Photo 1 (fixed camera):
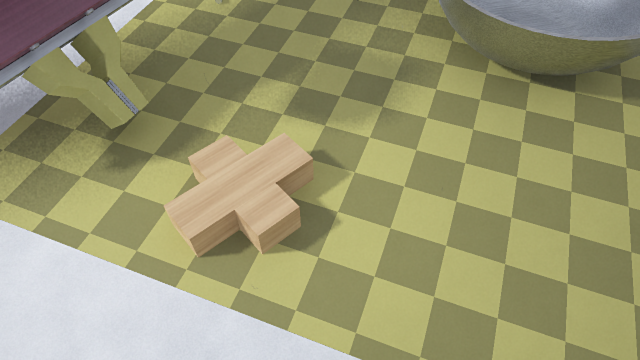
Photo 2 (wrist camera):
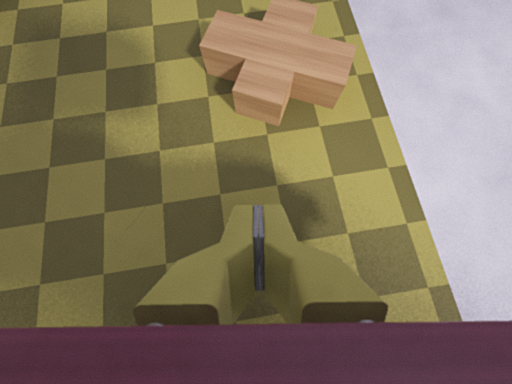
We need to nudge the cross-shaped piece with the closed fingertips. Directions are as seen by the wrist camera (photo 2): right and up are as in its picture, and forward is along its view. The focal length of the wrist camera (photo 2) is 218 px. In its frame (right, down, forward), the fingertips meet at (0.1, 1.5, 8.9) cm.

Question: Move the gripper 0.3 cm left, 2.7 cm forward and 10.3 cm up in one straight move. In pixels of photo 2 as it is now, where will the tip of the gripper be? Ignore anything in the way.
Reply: (252, 25)

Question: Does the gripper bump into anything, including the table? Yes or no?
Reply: Yes
